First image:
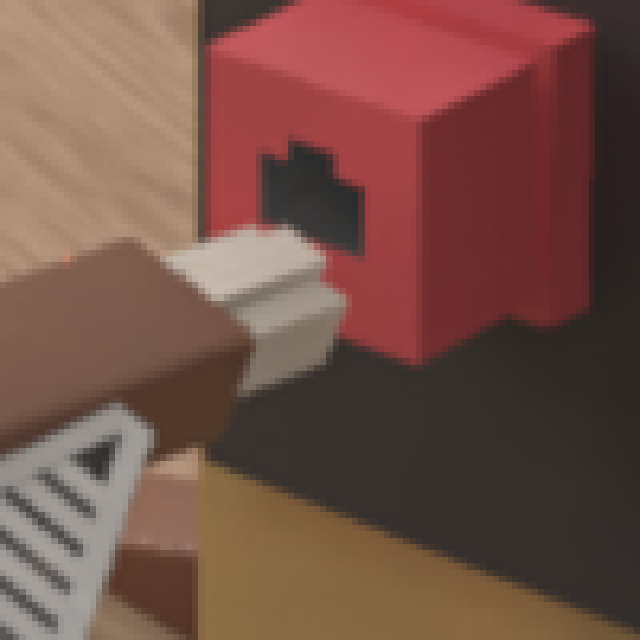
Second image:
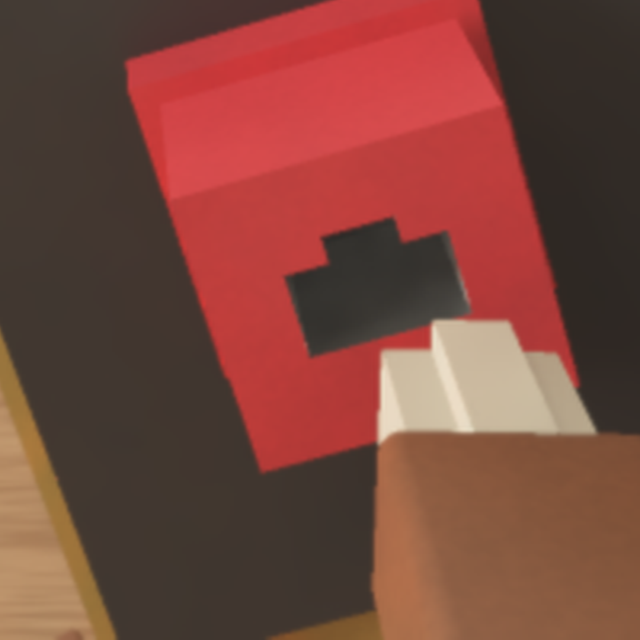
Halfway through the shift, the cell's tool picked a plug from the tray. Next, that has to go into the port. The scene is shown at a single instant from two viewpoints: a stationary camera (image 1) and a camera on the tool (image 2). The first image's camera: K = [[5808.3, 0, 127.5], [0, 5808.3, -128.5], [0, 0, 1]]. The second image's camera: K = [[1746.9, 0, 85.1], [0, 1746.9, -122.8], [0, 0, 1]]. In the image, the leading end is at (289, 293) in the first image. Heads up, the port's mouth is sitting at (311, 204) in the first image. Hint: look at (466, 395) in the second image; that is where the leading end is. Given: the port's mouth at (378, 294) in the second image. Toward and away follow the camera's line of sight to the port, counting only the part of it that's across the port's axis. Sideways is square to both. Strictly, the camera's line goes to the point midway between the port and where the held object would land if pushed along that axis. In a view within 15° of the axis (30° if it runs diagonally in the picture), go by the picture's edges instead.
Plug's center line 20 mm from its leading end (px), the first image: (136, 350)
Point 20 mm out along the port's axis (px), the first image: (160, 282)
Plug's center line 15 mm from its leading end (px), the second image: (511, 517)
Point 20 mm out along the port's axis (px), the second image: (431, 468)
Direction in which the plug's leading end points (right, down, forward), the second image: [0.04, -0.19, 0.98]
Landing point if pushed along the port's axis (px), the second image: (444, 335)
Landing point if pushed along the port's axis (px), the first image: (344, 264)
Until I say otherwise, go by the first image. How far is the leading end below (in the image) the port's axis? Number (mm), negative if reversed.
5.9
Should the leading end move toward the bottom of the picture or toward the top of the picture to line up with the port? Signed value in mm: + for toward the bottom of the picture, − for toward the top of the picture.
-5.9
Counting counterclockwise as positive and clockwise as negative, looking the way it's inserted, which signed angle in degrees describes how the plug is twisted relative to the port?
-18°
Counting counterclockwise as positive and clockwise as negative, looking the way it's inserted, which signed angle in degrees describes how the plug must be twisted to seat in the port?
18°
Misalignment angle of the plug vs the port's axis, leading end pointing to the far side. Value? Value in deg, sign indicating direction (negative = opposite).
4
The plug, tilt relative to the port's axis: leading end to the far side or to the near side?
Far side
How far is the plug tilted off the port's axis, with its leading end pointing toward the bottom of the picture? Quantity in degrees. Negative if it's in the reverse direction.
5
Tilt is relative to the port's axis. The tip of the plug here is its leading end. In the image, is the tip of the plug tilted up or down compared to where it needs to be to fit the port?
down
